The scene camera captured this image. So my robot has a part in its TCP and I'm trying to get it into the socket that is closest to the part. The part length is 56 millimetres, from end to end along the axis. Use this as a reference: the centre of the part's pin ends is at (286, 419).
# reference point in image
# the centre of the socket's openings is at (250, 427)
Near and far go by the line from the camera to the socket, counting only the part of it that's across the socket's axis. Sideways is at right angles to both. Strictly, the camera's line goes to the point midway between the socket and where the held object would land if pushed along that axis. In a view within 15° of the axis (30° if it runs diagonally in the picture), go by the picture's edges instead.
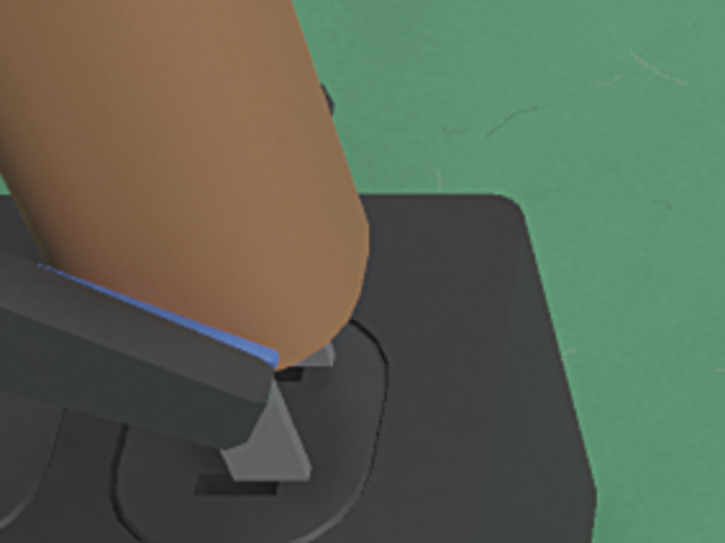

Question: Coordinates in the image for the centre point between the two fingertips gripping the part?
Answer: (292, 268)
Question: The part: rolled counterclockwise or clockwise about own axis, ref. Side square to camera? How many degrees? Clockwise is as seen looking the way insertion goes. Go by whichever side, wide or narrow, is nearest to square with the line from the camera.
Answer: 27° clockwise
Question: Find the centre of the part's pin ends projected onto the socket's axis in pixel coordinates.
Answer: (246, 417)
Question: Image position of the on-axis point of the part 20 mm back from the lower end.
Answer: (217, 254)
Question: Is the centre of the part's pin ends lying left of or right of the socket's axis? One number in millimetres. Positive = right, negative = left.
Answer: 3
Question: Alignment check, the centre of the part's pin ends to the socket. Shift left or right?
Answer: Left
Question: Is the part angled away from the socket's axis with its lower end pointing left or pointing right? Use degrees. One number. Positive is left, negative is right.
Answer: 0
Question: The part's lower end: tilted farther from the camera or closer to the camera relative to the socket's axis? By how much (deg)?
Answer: 0°
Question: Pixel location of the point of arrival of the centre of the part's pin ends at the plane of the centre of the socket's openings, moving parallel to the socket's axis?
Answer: (290, 428)
